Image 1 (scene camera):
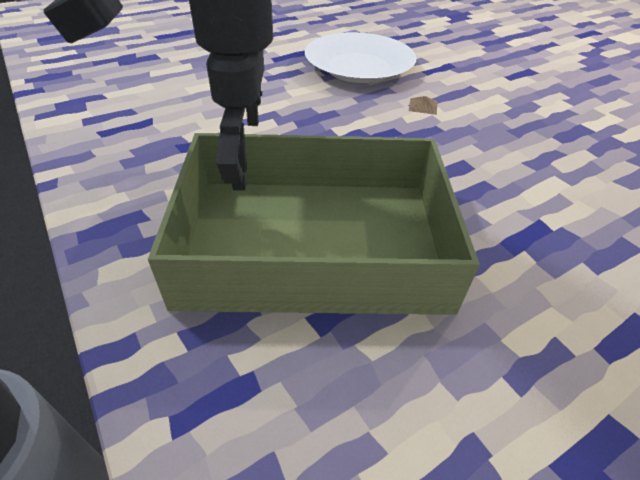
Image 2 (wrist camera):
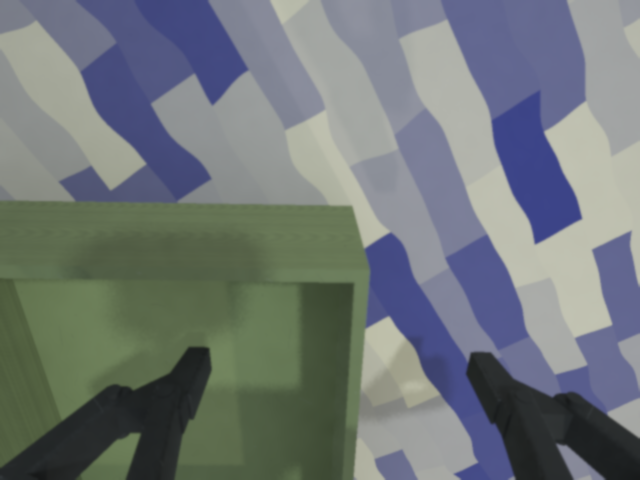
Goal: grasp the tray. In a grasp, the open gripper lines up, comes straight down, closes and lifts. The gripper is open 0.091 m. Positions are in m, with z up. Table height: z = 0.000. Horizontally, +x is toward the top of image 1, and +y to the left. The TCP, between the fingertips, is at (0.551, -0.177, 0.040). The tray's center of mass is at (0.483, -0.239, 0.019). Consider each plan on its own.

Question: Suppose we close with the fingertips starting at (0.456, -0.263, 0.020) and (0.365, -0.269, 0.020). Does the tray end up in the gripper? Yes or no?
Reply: Yes

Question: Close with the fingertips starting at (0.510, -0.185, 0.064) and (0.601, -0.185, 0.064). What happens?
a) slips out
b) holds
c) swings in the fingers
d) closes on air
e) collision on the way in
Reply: d

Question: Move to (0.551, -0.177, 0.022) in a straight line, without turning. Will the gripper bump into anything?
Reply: No.

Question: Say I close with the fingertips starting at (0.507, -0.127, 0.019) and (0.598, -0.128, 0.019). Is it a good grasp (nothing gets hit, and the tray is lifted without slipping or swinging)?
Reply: No

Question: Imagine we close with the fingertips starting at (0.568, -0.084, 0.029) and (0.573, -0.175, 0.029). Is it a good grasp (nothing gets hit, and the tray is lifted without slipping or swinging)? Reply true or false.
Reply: false

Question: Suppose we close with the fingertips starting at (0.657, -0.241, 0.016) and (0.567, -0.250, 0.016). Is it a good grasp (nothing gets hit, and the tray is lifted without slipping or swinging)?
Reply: No

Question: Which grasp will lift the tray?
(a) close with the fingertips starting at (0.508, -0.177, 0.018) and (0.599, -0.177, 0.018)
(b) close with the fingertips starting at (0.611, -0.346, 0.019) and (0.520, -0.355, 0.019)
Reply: (a)

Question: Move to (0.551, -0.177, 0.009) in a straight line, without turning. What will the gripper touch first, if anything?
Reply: Nothing
